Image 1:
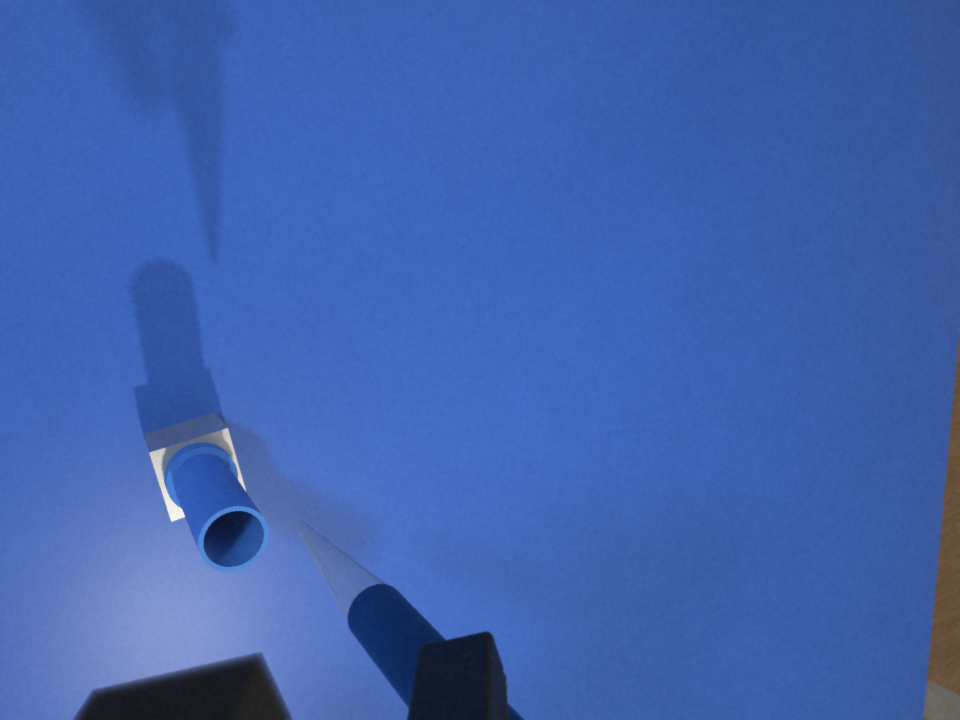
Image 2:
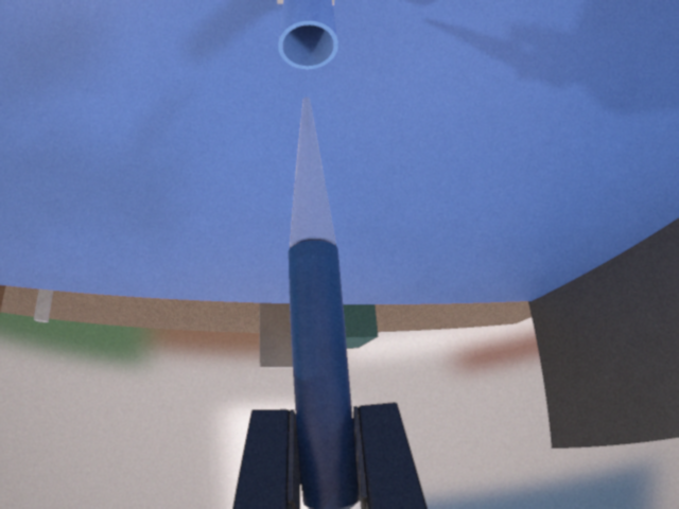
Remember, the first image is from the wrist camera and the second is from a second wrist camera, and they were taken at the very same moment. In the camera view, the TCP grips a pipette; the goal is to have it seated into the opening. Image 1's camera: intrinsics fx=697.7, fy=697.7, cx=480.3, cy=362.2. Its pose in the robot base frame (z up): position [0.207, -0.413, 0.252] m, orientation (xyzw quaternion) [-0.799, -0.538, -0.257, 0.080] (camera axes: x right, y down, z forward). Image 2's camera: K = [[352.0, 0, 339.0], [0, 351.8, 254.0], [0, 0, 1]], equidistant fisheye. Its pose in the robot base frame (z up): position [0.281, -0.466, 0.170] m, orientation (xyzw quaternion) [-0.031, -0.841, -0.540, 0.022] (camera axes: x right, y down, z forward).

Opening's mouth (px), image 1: [234, 539]
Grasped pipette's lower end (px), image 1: [300, 524]
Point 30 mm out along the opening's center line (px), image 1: [261, 590]
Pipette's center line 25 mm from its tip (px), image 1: [332, 562]
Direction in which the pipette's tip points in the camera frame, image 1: [-0.51, -0.13, 0.85]
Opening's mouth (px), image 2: [308, 46]
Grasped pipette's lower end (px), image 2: [306, 99]
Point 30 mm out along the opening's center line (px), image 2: [309, 114]
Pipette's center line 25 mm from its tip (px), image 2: [308, 162]
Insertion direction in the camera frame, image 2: [-0.07, -0.91, 0.42]
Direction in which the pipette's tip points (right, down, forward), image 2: [-0.08, -0.91, 0.40]
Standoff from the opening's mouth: 6.7 mm
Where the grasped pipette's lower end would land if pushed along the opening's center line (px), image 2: [306, 86]
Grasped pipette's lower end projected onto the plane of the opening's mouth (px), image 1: [293, 515]

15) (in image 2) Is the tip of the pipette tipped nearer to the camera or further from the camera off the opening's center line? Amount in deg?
1° nearer

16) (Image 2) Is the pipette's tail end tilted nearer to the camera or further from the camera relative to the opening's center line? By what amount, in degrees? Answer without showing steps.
1° further

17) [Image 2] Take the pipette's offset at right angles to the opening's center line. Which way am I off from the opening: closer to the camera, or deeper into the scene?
Deeper into the scene.

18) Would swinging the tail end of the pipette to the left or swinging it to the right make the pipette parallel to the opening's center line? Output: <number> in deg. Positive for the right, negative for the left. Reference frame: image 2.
-1

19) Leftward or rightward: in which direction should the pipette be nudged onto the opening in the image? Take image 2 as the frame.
Rightward

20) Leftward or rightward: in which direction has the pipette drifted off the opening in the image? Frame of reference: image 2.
Leftward

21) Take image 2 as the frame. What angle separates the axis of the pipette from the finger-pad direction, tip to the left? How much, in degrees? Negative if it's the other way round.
1
